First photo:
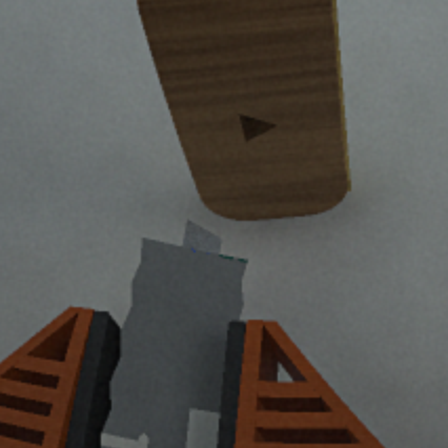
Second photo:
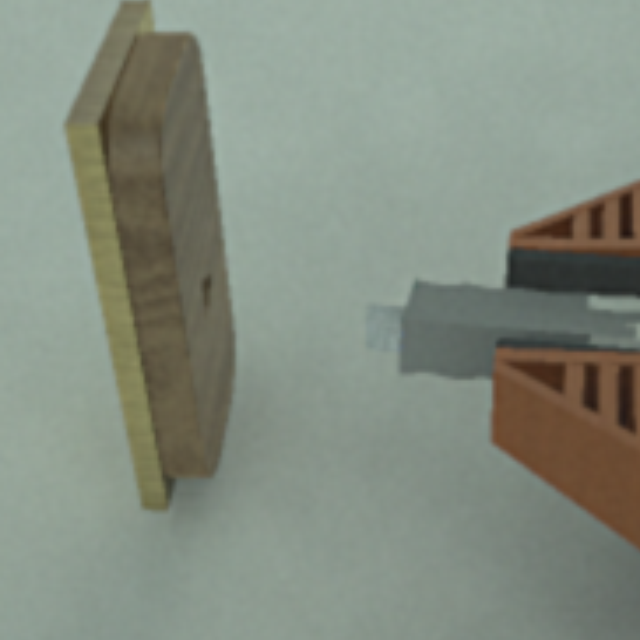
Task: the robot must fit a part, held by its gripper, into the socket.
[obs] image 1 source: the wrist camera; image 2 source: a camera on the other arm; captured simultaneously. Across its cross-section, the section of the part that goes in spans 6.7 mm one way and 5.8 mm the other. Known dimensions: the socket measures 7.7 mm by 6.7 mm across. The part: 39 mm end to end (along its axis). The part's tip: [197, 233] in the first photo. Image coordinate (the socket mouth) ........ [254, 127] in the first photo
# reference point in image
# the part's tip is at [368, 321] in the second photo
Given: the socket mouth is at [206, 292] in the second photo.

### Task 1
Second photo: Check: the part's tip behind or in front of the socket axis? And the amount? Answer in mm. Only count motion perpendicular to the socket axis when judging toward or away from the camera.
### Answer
In front, 8.1 mm

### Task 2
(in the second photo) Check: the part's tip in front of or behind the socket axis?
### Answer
In front

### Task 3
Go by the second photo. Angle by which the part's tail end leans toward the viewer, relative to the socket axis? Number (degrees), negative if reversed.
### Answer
4.5

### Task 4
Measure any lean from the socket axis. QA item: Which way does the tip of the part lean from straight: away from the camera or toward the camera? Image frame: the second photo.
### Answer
The tip leans 4.5° away from the camera.

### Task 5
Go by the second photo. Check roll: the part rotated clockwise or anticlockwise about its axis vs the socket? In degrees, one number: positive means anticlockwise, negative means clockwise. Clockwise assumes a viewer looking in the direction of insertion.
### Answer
-19.5

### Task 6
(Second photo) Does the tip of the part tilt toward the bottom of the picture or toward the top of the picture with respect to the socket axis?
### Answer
Up

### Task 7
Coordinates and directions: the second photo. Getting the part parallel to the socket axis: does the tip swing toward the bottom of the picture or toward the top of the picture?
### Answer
Down

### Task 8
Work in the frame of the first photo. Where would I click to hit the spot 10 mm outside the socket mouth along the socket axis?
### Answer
[254, 169]

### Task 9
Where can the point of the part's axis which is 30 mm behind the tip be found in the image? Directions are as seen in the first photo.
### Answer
[169, 416]

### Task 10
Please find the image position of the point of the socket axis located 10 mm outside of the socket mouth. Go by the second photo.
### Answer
[274, 293]

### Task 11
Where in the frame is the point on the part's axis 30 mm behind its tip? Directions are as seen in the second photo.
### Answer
[591, 340]

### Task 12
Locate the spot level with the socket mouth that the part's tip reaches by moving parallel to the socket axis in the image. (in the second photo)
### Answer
[195, 318]

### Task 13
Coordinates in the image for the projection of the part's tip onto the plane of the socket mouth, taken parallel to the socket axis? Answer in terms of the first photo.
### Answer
[205, 122]

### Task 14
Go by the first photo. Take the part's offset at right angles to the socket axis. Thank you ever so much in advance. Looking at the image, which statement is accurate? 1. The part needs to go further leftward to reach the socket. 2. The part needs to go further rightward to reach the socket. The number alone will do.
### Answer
2
